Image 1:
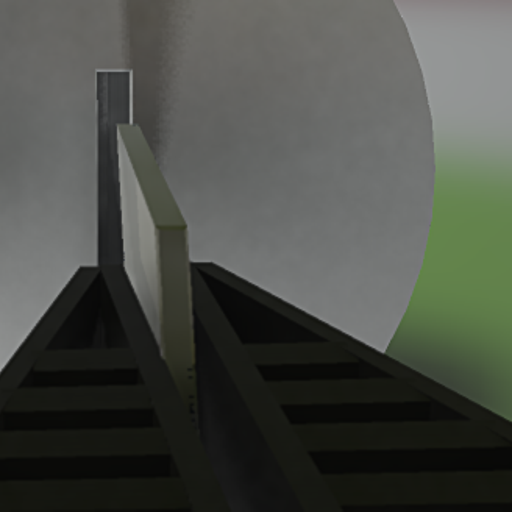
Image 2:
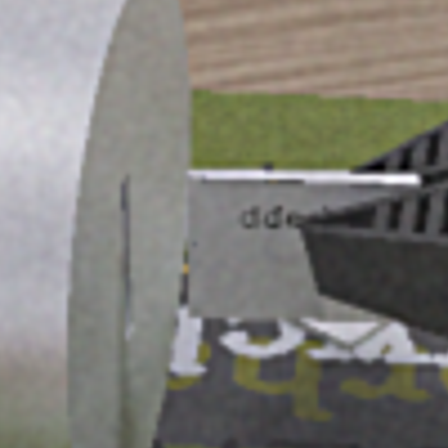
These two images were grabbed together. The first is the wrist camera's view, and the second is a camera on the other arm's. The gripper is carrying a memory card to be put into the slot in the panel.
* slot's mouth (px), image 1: (114, 184)
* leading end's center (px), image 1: (133, 240)
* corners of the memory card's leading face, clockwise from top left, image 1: (116, 123), (137, 123), (150, 357), (129, 356)
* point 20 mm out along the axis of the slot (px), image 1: (159, 247)
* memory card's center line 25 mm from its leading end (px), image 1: (166, 357)
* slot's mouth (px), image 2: (127, 258)
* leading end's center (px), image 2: (187, 245)
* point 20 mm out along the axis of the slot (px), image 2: (264, 271)
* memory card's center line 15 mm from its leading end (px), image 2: (293, 248)
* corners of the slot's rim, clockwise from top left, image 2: (127, 174), (132, 325), (126, 339), (121, 187)
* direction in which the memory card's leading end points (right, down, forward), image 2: [-1.00, -0.03, -0.01]
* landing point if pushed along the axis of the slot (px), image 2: (126, 240)
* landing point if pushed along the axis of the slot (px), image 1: (115, 213)
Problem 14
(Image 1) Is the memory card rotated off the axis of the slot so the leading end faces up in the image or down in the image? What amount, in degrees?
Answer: up, 0.4°
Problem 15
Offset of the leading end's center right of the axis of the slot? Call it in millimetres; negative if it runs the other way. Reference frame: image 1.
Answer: 0
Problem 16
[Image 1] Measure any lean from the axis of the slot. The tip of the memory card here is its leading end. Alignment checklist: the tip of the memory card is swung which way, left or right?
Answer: right
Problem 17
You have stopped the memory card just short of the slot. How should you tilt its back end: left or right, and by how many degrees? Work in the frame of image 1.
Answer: Right, 7.1°
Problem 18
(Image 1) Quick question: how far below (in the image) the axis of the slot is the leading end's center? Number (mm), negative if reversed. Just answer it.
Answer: 3
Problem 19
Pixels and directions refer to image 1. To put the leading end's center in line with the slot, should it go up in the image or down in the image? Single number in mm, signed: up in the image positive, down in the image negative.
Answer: 3
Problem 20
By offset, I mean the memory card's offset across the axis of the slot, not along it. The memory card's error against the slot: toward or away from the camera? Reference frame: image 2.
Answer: Toward
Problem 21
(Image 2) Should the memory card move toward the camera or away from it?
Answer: away
